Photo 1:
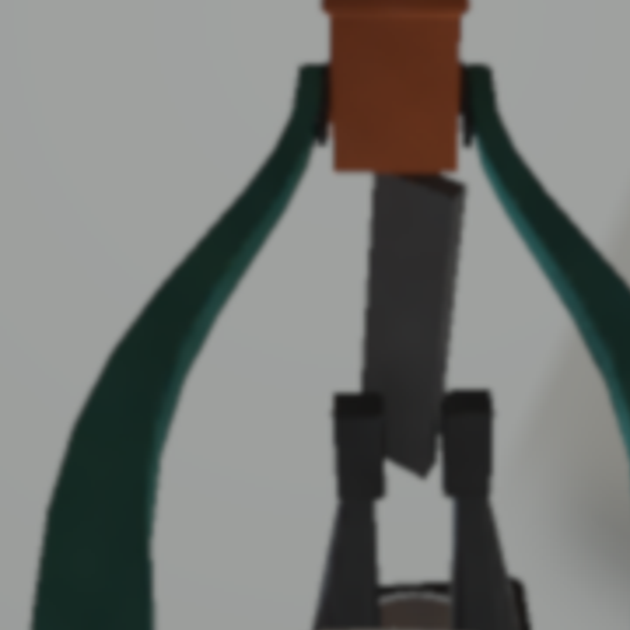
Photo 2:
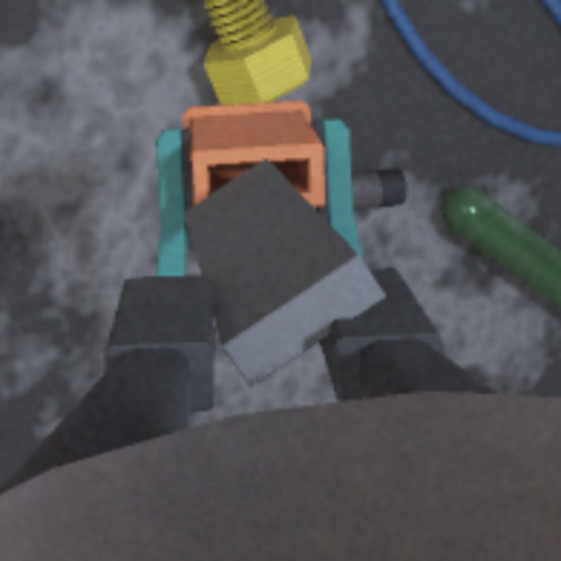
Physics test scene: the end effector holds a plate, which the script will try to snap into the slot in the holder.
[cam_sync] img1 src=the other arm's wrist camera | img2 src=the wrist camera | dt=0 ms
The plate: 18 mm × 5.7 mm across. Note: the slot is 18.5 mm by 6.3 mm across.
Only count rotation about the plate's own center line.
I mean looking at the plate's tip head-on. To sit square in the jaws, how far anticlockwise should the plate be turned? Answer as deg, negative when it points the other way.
31
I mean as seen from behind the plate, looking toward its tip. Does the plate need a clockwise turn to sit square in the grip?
yes
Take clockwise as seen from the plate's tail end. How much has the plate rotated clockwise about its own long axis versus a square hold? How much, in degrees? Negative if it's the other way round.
-31
